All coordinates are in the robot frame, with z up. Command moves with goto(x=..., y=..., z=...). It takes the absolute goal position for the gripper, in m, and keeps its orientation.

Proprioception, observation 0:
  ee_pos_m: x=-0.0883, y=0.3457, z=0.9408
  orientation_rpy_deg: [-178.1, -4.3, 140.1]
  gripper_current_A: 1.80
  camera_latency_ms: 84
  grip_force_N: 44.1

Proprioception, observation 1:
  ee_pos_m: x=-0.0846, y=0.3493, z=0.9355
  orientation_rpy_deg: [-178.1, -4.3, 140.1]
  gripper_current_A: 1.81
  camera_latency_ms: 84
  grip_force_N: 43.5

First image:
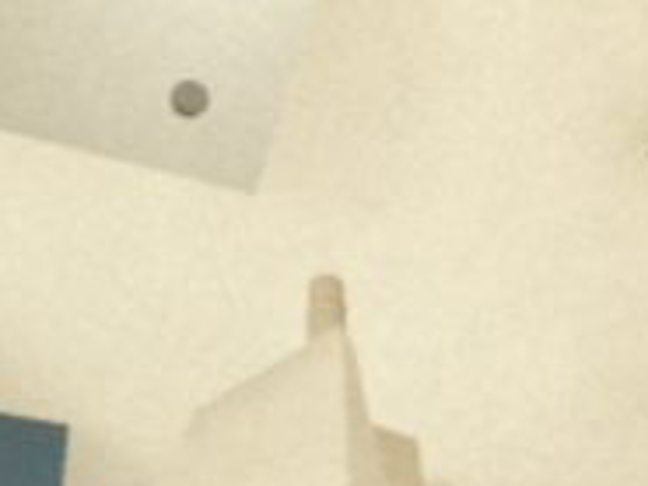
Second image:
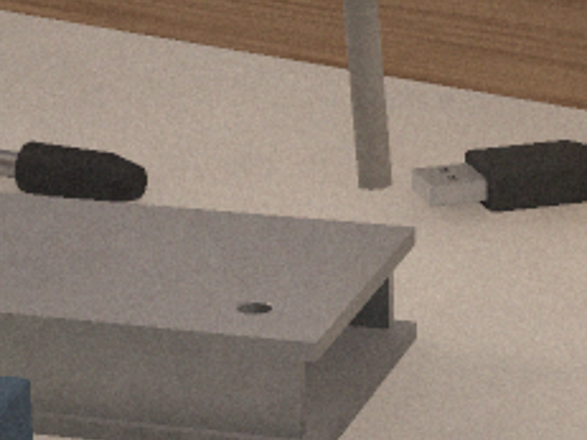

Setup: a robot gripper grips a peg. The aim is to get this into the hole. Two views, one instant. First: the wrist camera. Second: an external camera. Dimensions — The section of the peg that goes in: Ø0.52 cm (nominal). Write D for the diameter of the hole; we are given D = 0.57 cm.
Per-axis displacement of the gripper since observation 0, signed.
x=0.0037, y=0.0036, z=-0.0053

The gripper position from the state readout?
x=-0.0846, y=0.3493, z=0.9355
